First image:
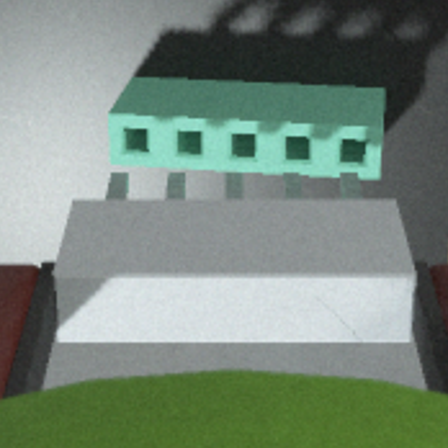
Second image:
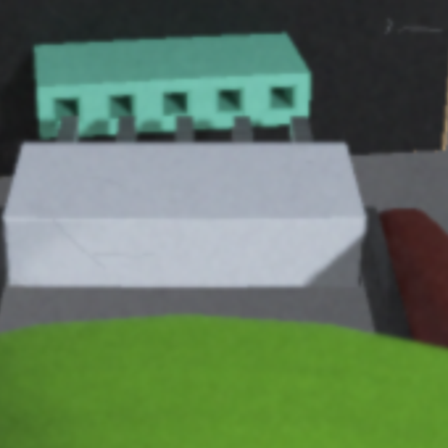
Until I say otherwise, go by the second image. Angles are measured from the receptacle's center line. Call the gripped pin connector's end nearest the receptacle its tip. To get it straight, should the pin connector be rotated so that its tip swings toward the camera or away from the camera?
Toward the camera

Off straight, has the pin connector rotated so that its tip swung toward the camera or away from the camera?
Away from the camera

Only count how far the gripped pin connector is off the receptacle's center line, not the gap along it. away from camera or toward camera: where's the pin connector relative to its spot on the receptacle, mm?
toward camera, 1 mm

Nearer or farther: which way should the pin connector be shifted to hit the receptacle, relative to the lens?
Farther

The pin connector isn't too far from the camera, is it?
No, it isn't.

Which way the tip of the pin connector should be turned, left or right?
It should be turned to the left.
